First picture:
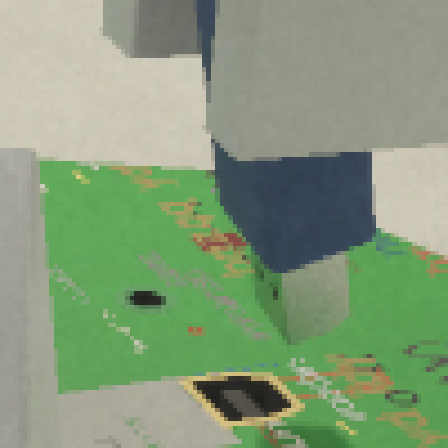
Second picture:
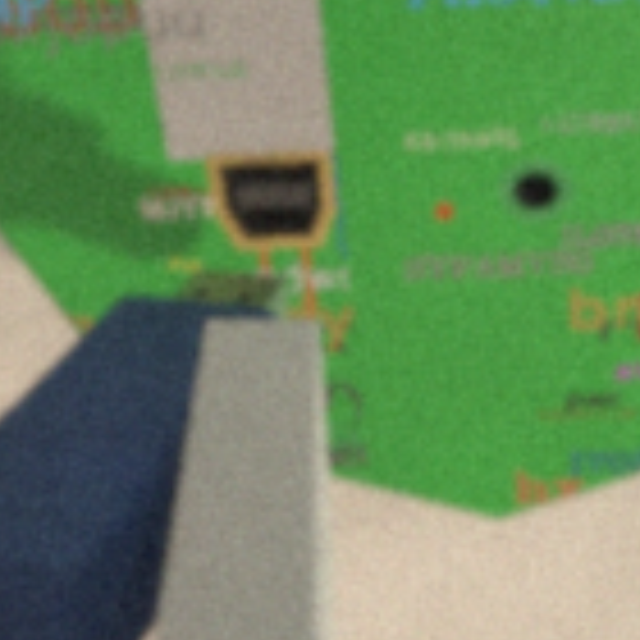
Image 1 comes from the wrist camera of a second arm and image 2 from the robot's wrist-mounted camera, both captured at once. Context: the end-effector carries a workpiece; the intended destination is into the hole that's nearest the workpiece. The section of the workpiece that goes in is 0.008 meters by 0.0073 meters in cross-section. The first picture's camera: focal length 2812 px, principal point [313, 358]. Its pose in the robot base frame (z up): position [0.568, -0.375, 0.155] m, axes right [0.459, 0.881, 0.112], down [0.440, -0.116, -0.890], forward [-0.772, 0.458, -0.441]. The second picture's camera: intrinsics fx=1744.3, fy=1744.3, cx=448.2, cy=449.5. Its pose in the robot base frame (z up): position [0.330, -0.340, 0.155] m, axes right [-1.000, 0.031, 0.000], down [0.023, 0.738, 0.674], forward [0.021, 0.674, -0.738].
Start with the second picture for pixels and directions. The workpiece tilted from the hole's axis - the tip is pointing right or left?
Right

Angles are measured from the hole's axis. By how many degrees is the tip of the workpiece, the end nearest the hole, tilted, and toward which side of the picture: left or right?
13° to the right

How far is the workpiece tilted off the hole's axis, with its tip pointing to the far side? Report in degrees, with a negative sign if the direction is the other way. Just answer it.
15

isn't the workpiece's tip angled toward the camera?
no

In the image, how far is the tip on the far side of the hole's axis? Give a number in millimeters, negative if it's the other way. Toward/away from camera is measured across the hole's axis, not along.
4.9

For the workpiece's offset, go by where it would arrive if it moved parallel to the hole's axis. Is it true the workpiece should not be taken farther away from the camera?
Yes
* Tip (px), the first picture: [305, 312]
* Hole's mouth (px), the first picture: [244, 397]
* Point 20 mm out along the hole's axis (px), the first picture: [265, 215]
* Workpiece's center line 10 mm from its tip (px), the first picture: [298, 235]
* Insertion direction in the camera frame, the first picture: [-0.11, 0.89, 0.44]
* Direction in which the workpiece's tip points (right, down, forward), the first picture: [0.07, 0.73, 0.68]
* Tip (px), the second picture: [244, 311]
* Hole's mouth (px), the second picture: [273, 200]
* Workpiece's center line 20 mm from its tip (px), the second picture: [168, 405]
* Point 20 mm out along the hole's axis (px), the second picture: [255, 343]
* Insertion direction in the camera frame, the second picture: [0.00, -0.67, 0.74]
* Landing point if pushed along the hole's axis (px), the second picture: [254, 243]
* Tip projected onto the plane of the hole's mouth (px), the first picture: [294, 401]

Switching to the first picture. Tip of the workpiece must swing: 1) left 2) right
1

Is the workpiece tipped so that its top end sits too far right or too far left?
left

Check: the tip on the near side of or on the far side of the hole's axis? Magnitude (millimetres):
0.3 mm to the far side

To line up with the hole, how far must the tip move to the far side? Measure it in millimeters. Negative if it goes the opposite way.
-0.3
